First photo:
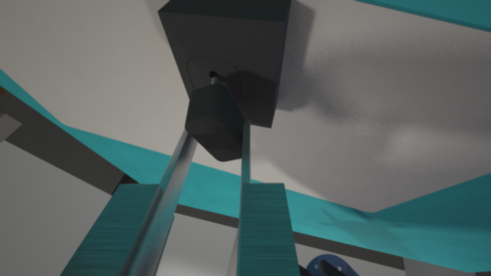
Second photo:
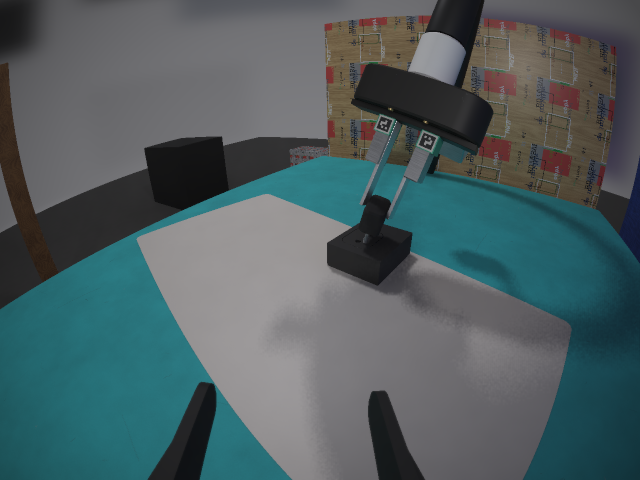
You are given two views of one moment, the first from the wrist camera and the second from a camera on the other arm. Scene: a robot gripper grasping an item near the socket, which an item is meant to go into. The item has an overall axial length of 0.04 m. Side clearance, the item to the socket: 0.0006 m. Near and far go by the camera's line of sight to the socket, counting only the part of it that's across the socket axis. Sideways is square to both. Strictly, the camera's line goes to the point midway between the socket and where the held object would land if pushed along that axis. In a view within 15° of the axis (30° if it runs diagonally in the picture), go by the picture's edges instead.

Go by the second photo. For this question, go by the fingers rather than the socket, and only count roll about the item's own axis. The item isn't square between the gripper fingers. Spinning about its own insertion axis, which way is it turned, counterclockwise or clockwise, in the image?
counterclockwise

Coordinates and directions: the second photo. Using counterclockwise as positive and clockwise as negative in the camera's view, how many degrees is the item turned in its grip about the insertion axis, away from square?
+18°

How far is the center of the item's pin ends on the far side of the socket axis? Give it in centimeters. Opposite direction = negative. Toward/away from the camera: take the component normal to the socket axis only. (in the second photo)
-0.25

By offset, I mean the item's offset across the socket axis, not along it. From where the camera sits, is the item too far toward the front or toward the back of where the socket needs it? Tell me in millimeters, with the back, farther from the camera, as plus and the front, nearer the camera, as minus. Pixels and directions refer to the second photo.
-2.5 mm

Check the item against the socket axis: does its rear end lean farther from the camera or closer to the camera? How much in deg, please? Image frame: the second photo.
8 degrees closer

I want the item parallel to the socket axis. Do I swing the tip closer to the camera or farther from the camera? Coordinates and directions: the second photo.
closer

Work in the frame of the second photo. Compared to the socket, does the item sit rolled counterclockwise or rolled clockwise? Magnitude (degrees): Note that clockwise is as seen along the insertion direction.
18 degrees counterclockwise

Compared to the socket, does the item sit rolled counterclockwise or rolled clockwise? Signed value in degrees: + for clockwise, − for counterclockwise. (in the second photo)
-18

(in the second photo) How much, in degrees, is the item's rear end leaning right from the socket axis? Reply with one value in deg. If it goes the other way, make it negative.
14

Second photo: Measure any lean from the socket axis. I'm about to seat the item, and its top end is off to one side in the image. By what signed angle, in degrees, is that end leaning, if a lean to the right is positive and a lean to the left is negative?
14°

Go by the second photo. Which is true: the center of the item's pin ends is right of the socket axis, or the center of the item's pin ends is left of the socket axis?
right

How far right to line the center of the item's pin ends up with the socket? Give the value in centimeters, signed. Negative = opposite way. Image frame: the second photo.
-0.42
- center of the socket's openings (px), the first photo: [216, 87]
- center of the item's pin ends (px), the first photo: [222, 90]
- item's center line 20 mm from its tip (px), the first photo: [221, 114]
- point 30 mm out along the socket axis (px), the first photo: [198, 123]
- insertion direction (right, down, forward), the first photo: [0.25, -0.80, 0.55]
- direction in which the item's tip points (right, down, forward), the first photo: [-0.03, -0.82, 0.57]
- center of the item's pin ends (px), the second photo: [367, 237]
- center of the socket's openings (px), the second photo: [363, 237]
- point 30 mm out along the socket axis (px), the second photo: [364, 210]
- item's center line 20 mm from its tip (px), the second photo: [372, 221]
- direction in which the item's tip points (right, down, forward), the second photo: [-0.18, 0.77, 0.62]
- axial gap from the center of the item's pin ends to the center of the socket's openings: 0.16 cm
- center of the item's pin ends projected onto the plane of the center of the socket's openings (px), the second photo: [367, 238]
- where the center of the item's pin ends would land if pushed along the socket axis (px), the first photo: [223, 89]

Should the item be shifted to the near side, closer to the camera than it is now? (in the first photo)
No

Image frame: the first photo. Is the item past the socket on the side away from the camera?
No
